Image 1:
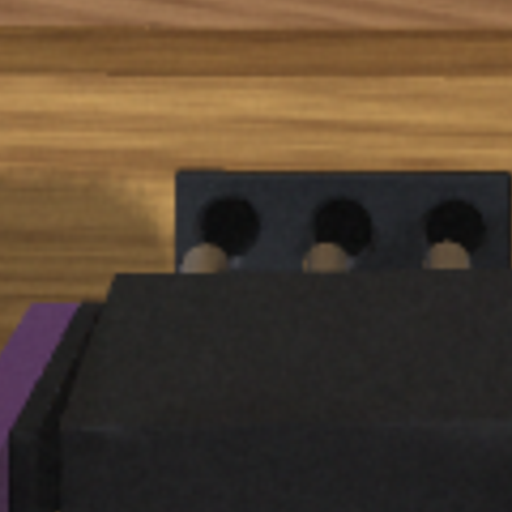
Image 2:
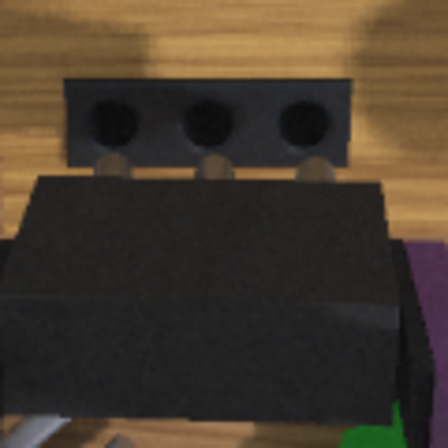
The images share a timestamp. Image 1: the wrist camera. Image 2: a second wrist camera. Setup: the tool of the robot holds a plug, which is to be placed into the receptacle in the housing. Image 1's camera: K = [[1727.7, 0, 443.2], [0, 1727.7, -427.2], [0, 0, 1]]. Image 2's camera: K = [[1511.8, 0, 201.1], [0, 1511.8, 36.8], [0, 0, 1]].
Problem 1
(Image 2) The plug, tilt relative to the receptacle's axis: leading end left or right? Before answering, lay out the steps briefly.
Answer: Leading end at (214, 173)
30 mm back along its center line: (202, 298)
If it were straight, that would be at (216, 307)
The difference has a component of 14.6 px left
At about 9.99 px/mm, that's 14.6 / 9.99 = 1.5 mm
Its back end leans asin(1.5 / 30) = 3° that way, so its leading end points right
So: right
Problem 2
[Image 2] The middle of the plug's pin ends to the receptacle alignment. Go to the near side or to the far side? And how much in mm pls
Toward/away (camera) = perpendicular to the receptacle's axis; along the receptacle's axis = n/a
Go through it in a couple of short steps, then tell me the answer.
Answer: Image 2: leading end at (214, 173), receptacle at (208, 127)
Image 1: leading end at (326, 266), receptacle at (342, 231)
Let g be the gap along the axis, d the offset away from image 2's camera, and s the offset to the right in image 2
s ≈ 0.7 mm
In image 2 it looks 5.4 mm out along the axis: 0.42 g + 0.91 d = 5.4
In image 1 it looks 3.5 mm out along the axis: 0.37 g - 0.91 d + 0.2 s = 3.5
Solving: g = 11.1 mm, d = 0.8 mm
So: 0.8 mm to the near side
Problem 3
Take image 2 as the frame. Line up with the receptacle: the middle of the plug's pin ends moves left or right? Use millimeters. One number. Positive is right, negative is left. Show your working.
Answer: Leading end at (214, 173), receptacle at (208, 127)
Gap along the axis ≈ 11.1 mm
Pushed straight in, it lands at (213, 133)
Its miss has a component of 5.8 px right
Scale that way ≈ 7.98 px/mm
Offset = 5.8 / 7.98 = 0.7 mm
So: -0.7
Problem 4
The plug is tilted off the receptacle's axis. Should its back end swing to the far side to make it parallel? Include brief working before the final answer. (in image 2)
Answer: If it were straight, the plug would be seen about 27° from end-on
It's seen about 25° from end-on
Its back end leans 27 - 25 = 2° to the near side, so its leading end points to the far side
So: yes
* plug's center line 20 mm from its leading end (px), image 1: (317, 365)
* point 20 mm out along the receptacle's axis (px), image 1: (325, 312)
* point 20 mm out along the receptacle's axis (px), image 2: (208, 202)
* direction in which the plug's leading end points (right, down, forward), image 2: [0.05, -0.33, 0.94]
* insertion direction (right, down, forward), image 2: [0.00, -0.37, 0.93]
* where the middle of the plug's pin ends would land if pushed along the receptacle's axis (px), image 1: (335, 224)
